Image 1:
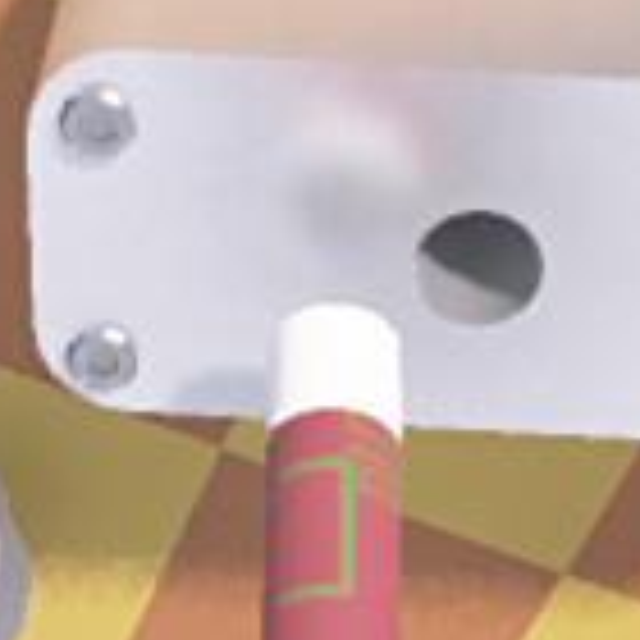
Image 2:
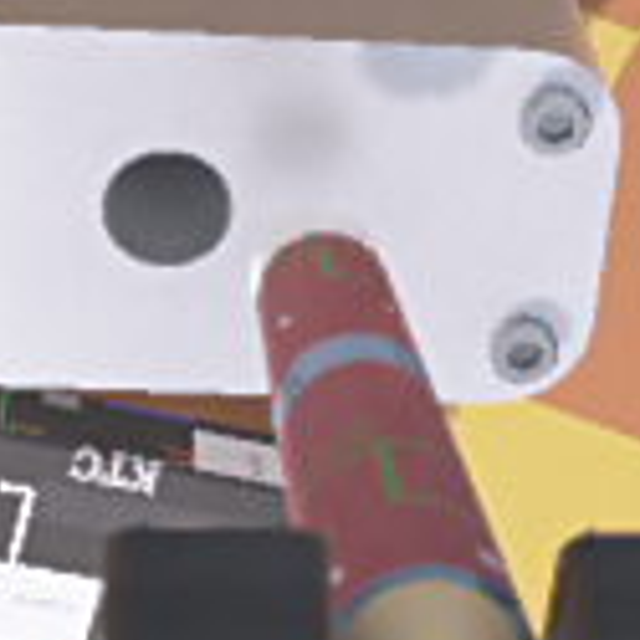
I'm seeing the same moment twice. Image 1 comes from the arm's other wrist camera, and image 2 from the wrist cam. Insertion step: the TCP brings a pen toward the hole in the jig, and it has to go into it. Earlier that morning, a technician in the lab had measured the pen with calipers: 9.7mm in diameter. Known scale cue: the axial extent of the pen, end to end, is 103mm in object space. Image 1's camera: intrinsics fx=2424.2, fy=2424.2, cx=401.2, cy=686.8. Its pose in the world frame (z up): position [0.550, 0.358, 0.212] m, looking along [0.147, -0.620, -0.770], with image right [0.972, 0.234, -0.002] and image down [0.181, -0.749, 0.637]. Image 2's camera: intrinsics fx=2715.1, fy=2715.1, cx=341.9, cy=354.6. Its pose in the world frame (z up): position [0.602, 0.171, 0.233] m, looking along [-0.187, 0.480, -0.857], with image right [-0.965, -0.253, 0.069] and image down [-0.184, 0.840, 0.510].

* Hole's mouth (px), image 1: (478, 269)
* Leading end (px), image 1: (333, 339)
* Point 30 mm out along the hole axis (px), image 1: (487, 490)
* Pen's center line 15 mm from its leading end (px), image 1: (332, 500)
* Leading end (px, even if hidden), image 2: (316, 271)
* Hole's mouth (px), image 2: (167, 209)
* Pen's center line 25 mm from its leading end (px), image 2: (336, 344)
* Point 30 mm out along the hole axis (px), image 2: (173, 413)
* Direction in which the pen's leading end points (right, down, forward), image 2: [-0.06, -0.22, 0.97]
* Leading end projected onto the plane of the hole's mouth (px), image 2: (308, 207)
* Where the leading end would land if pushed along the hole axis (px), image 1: (336, 269)

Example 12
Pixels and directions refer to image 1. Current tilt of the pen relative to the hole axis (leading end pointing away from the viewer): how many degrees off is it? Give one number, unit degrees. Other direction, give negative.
-18

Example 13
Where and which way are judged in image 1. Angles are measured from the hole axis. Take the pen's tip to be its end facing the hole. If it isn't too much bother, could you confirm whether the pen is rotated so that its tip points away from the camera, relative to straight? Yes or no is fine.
No

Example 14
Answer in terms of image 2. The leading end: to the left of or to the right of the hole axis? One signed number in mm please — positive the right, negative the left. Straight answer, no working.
11.0

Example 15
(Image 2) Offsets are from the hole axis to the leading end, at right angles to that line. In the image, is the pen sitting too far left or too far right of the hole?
Right
